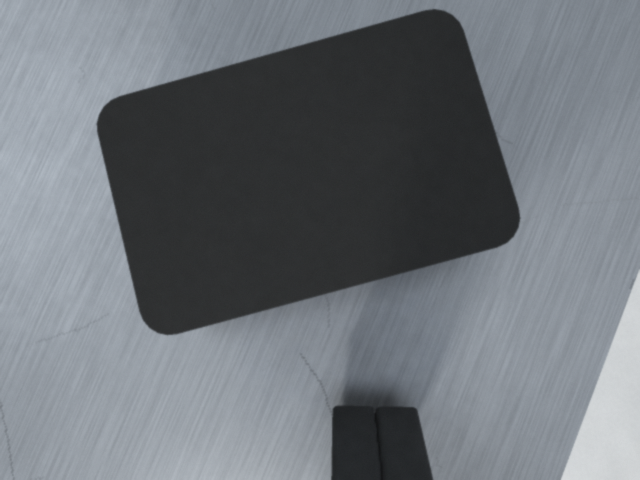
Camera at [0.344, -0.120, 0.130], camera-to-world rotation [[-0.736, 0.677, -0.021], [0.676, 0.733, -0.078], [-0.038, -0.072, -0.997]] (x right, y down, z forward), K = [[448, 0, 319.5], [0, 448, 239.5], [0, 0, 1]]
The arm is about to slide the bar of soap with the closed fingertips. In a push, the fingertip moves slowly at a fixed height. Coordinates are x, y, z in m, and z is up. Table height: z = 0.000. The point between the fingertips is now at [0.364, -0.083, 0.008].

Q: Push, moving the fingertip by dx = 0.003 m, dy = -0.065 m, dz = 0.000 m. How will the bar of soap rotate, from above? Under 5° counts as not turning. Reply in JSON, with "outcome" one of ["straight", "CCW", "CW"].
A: {"outcome": "CW"}
